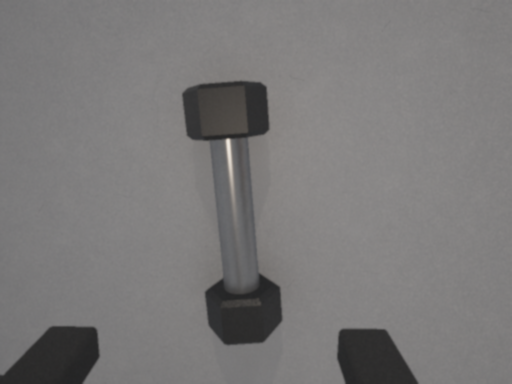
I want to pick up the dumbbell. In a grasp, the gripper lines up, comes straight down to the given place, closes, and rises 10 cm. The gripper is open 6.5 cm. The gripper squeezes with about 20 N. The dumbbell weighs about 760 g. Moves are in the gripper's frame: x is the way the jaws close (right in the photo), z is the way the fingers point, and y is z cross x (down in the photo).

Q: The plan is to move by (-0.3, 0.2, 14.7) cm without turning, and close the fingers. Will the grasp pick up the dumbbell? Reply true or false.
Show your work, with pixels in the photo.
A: Open fingertips: (187, 211) and (285, 211)
Their height above the table: 1.6 cm
Way in: clear.
The fingers overlap it by 1.8 cm from their tips.
Width at the pads: 2.4 cm
Once gripped, the pads press on it about 5° from head-on.
Weight: about 760 g
Center of mass: (235, 214), 0.0 cm horizontally from the middle of where it's gripped
The pads can hold that.
Answer: true
